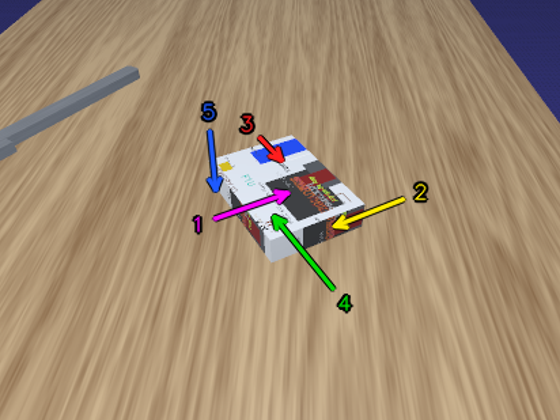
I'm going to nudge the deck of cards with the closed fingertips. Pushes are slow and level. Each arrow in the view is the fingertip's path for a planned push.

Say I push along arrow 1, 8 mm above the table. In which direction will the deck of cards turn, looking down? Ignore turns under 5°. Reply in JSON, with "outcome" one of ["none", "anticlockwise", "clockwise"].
{"outcome": "none"}
